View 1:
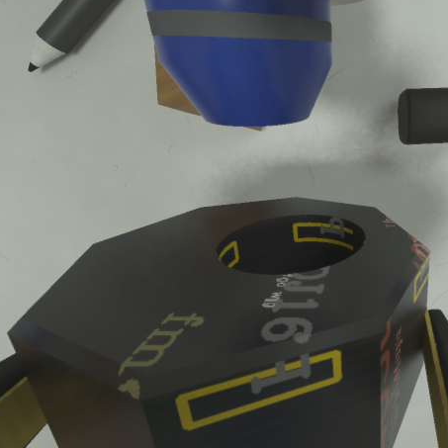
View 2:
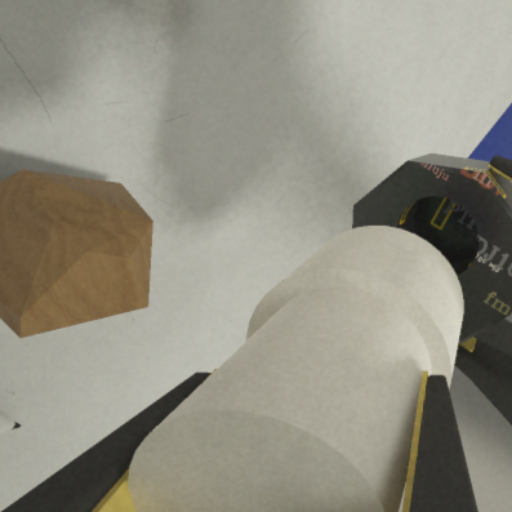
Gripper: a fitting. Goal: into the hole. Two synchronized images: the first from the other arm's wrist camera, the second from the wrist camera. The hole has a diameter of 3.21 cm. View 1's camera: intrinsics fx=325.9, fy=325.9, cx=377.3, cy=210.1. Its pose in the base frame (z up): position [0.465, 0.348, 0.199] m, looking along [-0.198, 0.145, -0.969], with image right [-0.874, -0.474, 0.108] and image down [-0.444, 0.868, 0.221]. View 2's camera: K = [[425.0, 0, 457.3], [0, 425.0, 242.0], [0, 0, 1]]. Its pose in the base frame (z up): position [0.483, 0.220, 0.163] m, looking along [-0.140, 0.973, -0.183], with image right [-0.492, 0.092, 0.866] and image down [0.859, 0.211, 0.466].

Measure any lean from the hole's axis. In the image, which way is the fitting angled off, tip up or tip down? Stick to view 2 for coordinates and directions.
Tip up
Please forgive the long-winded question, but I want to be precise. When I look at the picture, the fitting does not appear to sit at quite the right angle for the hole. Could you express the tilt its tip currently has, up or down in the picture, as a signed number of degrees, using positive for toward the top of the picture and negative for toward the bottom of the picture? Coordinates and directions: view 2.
+2°
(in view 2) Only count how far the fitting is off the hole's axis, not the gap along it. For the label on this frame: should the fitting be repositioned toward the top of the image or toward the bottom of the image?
Top
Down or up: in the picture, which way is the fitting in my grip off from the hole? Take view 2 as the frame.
down
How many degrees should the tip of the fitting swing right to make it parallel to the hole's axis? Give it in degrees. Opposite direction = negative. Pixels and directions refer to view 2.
7
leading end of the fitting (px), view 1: [259, 116]
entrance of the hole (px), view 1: [294, 238]
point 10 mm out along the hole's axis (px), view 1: [290, 195]
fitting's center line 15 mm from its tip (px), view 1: [248, 32]
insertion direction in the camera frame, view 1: [0.00, 0.95, 0.32]
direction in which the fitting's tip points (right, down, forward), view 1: [-0.03, 0.90, 0.44]
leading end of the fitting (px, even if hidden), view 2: [401, 272]
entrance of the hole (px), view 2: [436, 238]
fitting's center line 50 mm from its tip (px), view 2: [346, 365]
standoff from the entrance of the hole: 26.4 mm
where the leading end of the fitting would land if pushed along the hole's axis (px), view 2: [425, 247]
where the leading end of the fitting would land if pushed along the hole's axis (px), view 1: [272, 235]
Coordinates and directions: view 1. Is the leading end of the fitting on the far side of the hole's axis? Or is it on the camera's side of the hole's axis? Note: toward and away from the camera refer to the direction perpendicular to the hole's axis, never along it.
far side
